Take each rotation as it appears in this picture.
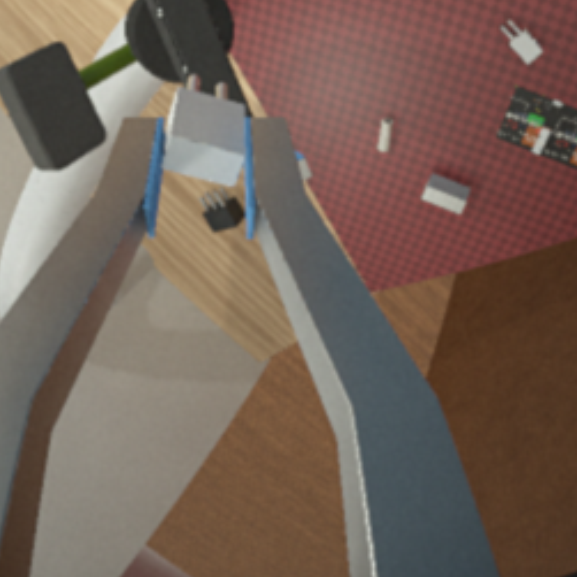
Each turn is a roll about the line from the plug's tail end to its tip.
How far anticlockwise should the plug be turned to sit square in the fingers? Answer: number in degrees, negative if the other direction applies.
17.6
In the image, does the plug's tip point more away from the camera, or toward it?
Away
